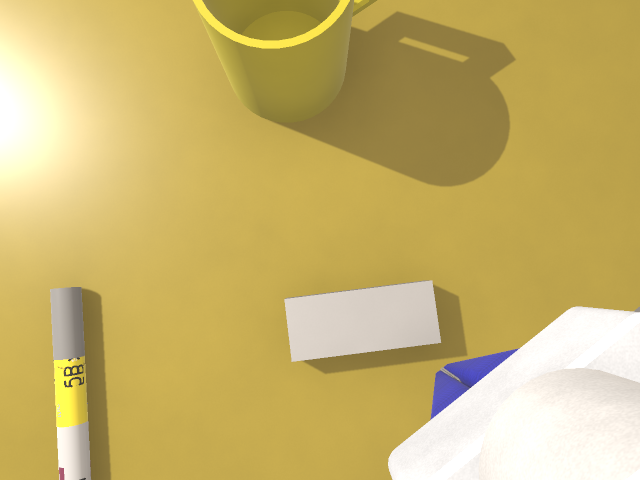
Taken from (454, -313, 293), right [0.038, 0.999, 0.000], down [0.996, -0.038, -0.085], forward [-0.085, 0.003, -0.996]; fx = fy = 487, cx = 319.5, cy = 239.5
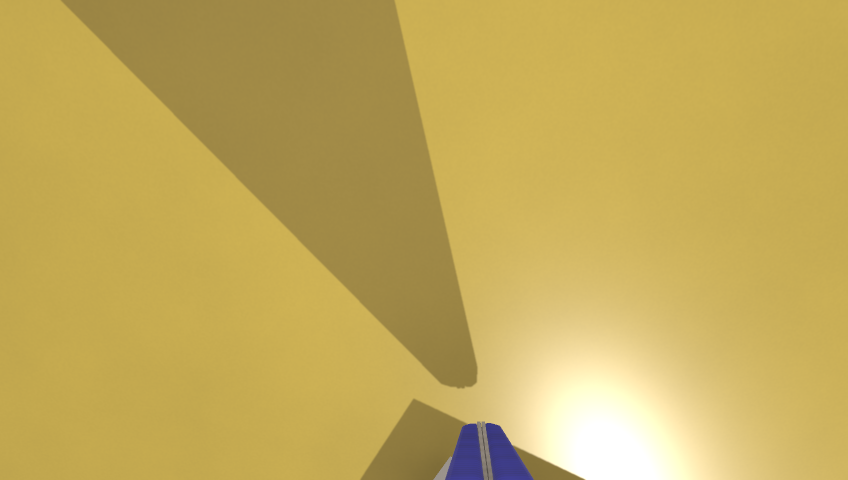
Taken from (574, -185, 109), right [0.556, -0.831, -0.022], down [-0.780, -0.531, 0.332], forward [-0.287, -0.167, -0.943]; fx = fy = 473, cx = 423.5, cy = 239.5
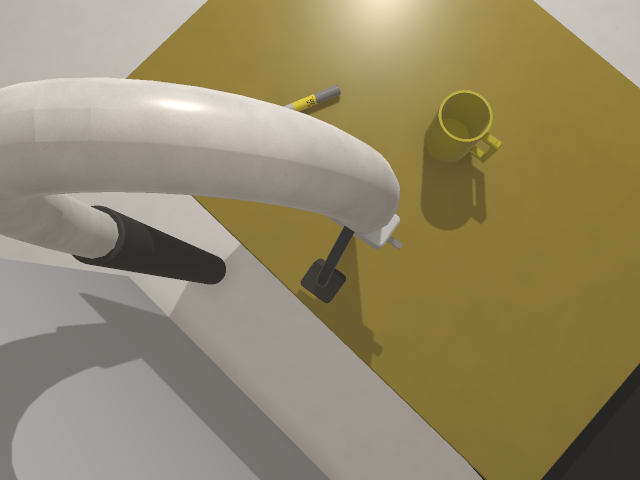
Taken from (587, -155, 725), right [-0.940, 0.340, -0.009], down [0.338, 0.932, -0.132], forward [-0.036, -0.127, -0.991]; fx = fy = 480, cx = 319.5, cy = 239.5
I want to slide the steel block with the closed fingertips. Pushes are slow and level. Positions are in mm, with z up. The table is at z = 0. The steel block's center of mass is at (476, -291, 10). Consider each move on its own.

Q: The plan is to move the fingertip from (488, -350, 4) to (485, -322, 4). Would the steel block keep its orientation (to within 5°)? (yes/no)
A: yes

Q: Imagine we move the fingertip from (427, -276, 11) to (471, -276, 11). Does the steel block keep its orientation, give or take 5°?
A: No

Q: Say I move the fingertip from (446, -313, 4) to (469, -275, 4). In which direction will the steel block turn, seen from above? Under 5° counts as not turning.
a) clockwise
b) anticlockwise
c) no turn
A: a

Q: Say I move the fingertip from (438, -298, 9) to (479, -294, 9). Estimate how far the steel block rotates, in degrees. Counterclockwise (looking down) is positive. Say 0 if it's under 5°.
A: 28
